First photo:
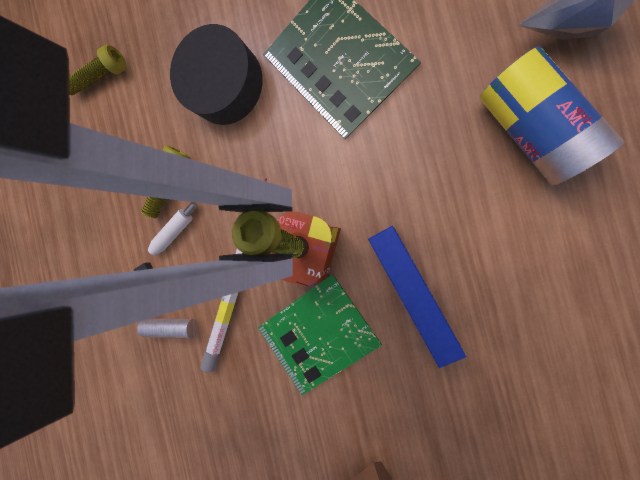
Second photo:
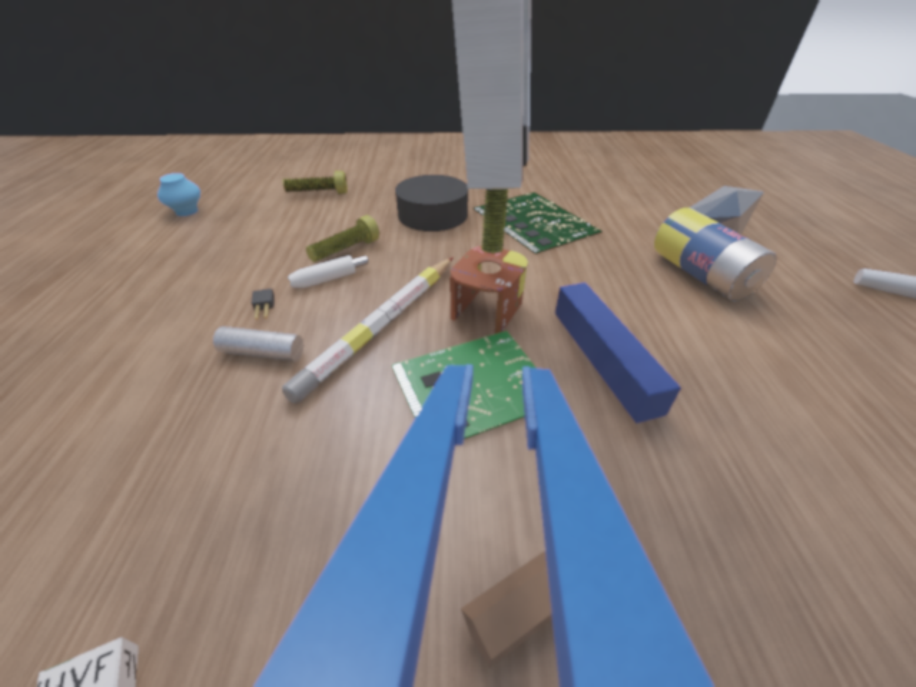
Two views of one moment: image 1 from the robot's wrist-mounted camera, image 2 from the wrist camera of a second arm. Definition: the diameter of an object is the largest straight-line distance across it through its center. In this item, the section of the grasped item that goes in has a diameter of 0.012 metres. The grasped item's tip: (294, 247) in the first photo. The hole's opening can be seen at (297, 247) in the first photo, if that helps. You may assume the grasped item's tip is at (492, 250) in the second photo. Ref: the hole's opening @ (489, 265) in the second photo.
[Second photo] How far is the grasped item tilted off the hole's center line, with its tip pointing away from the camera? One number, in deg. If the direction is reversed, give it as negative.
-10
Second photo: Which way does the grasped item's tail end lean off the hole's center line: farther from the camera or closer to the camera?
farther
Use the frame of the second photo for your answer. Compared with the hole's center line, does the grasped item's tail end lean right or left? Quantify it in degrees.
1° right
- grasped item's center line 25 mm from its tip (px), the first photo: (276, 240)
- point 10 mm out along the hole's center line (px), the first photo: (291, 248)
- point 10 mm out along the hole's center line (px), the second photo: (490, 248)
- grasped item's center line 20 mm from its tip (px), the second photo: (495, 211)
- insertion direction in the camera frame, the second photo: [0.00, 0.74, 0.67]
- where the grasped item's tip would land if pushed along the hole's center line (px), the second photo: (491, 265)
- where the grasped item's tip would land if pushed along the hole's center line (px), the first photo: (299, 246)
